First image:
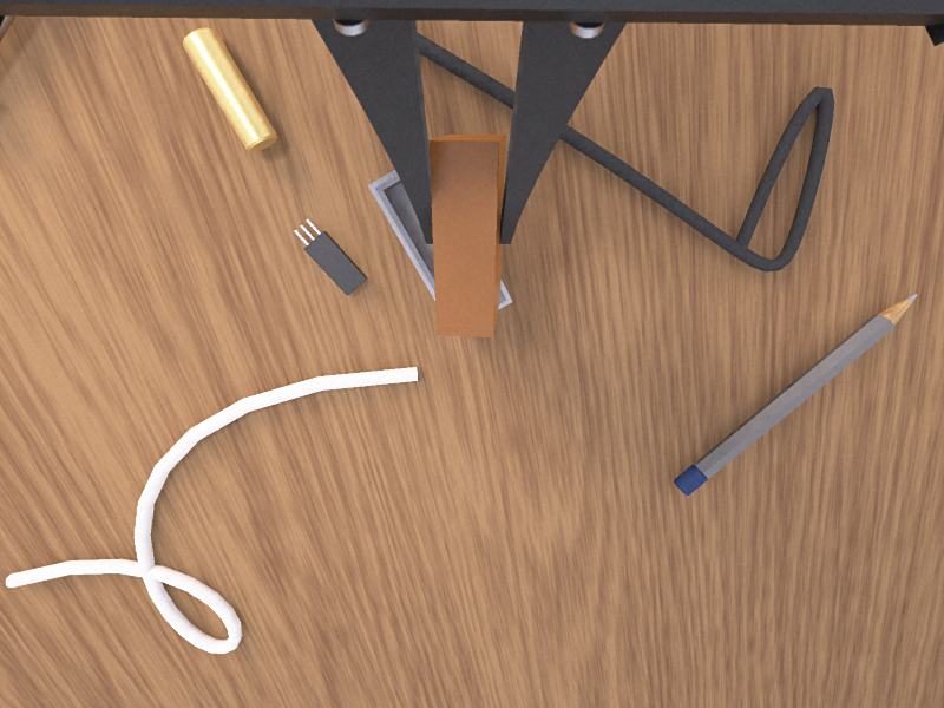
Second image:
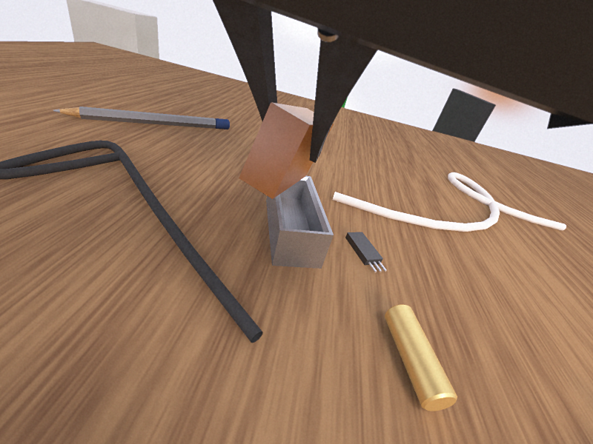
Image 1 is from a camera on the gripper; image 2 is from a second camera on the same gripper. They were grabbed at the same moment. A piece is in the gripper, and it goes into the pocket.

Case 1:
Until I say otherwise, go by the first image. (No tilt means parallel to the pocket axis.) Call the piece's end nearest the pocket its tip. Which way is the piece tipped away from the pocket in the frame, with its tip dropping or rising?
rising
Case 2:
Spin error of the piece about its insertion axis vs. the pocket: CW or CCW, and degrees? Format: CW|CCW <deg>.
CW 29
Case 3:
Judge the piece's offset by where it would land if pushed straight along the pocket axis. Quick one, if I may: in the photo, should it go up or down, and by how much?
Down, 10 mm
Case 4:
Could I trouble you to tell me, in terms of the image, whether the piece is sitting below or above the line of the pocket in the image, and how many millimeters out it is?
Above, 10 mm
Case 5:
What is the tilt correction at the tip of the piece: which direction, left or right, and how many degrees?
Left, 12°
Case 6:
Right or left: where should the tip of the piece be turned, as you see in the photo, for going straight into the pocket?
left
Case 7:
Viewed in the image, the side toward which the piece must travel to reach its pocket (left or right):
Left
